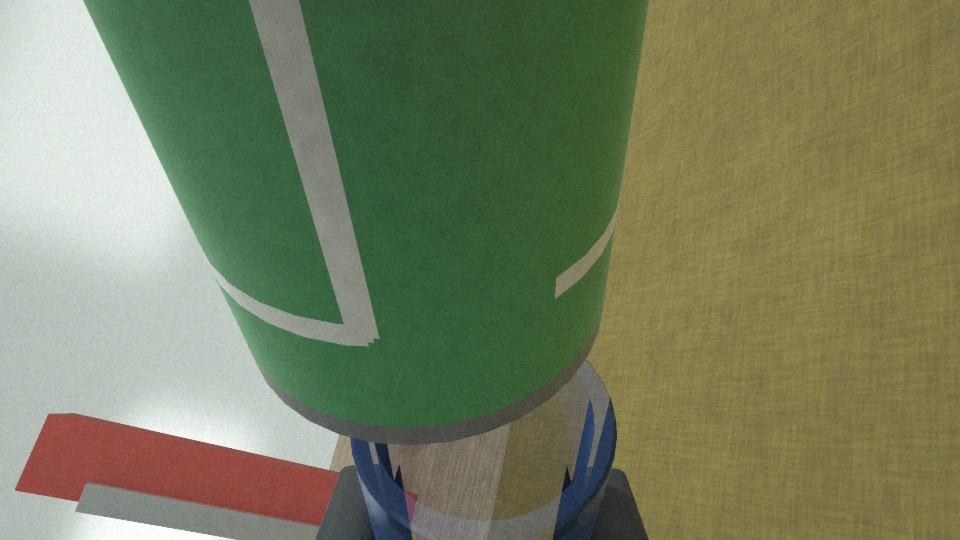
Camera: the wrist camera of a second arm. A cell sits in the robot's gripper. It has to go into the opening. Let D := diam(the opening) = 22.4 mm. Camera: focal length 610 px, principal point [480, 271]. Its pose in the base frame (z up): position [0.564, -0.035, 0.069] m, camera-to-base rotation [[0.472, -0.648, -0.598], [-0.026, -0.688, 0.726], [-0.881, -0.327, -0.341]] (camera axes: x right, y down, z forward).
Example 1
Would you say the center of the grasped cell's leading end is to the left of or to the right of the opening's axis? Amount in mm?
Left, 4.0 mm
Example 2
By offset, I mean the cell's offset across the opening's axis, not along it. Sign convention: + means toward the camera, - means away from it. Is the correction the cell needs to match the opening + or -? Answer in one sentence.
The correction is -.
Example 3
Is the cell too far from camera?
No
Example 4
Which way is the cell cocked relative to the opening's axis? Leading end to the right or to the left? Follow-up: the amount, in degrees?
Right, 2°
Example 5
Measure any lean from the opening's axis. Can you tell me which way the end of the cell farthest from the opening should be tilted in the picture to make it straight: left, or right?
Right
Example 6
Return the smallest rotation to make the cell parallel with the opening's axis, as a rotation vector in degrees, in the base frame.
[0, 2, 0]
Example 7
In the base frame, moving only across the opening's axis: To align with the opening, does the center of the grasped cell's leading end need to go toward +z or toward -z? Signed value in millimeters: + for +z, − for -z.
-3.4
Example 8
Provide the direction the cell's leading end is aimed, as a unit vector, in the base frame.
[-0.86, 0.01, -0.51]
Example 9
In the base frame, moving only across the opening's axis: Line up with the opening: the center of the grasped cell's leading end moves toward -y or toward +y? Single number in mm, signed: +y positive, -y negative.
+8.9
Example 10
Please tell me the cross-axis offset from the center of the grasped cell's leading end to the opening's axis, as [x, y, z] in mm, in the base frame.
[1.8, 8.9, -3.4]
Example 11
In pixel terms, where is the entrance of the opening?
[483, 412]
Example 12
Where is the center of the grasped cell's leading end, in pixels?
[427, 293]
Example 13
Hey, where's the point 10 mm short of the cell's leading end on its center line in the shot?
[408, 154]
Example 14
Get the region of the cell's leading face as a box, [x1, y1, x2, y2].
[253, 191, 601, 447]
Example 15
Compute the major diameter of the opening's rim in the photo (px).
222 px
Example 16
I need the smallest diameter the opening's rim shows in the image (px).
190 px
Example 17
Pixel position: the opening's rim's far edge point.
[478, 329]
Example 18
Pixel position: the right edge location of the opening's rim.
[592, 408]
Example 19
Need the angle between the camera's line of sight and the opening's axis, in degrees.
34°
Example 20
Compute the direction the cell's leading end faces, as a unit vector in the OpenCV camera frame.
[0.04, 0.72, 0.69]
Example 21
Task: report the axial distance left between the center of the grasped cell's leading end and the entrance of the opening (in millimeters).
26.4 mm
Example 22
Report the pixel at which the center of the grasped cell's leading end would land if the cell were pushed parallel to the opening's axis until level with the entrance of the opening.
[444, 497]
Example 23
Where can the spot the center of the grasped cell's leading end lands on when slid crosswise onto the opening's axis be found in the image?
[485, 204]
